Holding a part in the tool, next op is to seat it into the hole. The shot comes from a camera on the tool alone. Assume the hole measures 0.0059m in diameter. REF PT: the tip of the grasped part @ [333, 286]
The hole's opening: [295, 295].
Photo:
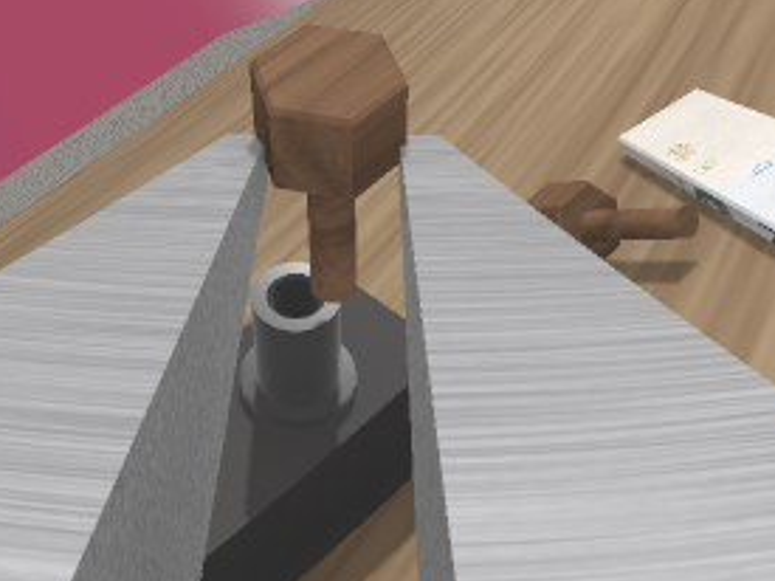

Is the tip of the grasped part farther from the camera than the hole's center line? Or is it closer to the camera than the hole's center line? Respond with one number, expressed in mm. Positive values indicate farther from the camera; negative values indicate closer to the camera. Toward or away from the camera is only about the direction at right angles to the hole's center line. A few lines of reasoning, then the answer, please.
Leading end at [333, 286], hole at [295, 295]
Gap along the axis ≈ 4.1 mm
Pushed straight in, it lands at [333, 307]
Its miss has a component of 12.1 px closer to the camera
Scale that way ≈ 6.69 px/mm
Offset = 12.1 / 6.69 = 1.8 mm
So: -1.8
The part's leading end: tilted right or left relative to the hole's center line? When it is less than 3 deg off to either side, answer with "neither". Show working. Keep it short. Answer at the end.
Leading end at [333, 286]
30 mm back along its center line: [328, 93]
If it were straight, that would be at [335, 93]
The difference has a component of 7.4 px left
At about 10.4 px/mm, that's 7.4 / 10.4 = 0.7 mm
Its back end leans asin(0.7 / 30) = 1° that way, so its leading end points right
So: neither
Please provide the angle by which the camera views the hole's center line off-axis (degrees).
38
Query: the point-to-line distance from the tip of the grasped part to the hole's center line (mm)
4.7
